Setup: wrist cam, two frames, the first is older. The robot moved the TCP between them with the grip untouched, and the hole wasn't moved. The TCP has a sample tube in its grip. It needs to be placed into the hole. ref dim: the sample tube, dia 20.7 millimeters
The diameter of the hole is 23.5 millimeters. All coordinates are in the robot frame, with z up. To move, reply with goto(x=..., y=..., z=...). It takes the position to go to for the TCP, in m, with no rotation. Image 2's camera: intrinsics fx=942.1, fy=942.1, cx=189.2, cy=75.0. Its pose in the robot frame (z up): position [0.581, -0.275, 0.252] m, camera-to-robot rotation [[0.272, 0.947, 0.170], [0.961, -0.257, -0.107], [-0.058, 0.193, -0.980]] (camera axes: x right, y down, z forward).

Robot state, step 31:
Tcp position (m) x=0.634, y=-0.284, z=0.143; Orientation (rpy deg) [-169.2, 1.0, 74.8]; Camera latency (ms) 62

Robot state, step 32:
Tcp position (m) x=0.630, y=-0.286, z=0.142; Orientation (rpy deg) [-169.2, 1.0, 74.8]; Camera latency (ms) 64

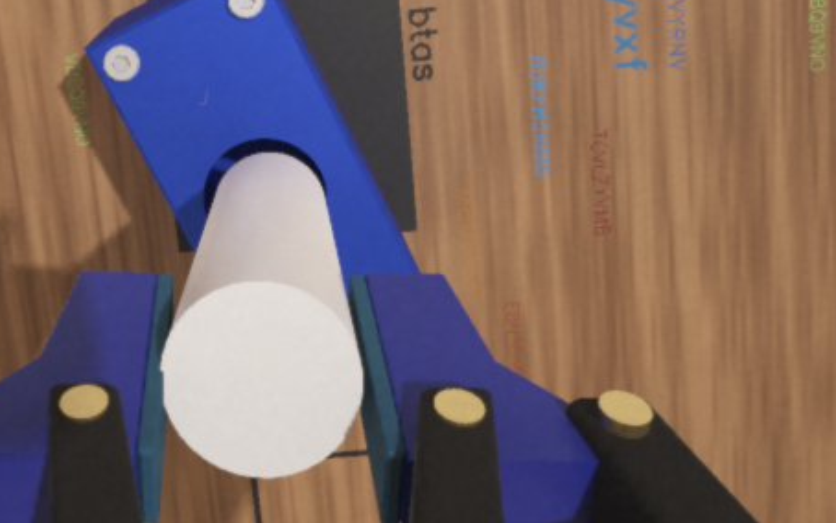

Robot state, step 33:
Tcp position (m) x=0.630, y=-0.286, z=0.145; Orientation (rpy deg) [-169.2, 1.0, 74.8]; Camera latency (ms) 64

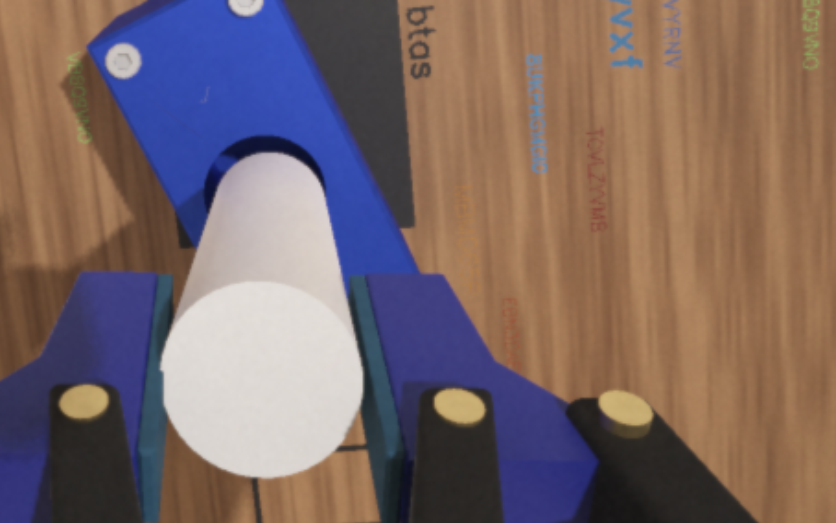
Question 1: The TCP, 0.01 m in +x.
goto(x=0.640, y=-0.286, z=0.145)
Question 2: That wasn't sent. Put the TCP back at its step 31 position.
goto(x=0.634, y=-0.284, z=0.143)
